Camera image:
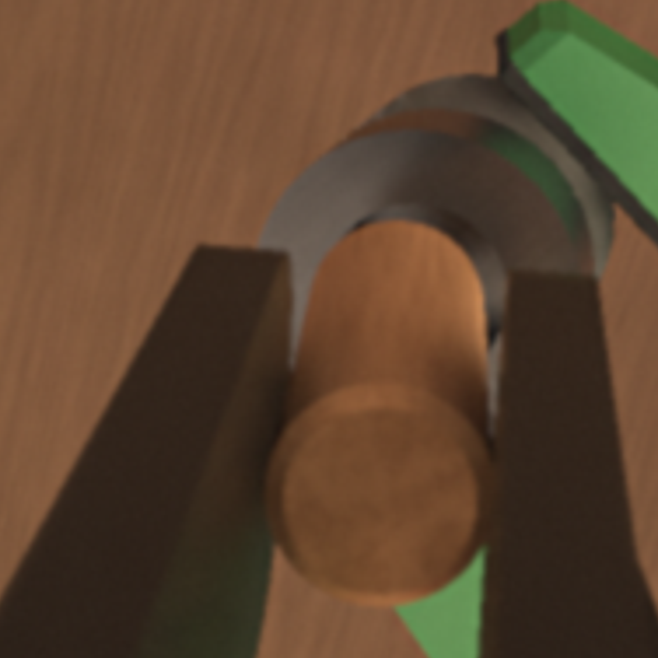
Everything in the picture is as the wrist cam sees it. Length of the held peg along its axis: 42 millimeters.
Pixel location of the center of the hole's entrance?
(415, 294)
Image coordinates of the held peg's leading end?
(396, 302)
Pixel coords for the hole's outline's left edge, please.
(324, 292)
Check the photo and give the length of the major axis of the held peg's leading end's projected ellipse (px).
143 px
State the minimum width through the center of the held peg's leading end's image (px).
139 px
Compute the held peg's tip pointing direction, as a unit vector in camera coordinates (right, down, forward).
[-0.02, -0.15, 0.99]
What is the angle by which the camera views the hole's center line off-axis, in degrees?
14.7°
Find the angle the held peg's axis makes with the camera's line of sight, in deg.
13.2°
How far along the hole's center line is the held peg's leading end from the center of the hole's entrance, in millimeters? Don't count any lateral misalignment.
Can't tell exactly when looking along the axis: roughly 0 to 17 mm. A look from the side would help.
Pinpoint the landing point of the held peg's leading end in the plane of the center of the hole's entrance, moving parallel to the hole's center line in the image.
(420, 271)
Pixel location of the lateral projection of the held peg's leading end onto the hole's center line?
(390, 328)
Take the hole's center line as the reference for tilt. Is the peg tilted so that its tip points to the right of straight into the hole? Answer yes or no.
no
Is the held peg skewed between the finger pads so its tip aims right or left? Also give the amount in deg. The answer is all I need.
left, 1.7°
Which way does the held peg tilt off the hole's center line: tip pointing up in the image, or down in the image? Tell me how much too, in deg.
up, 1.1°
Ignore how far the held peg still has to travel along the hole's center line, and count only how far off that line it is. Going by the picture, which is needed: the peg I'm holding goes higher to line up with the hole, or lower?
lower
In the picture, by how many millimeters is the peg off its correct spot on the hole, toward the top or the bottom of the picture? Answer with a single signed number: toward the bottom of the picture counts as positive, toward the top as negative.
-1.7 mm
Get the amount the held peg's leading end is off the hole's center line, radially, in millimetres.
1.7 mm
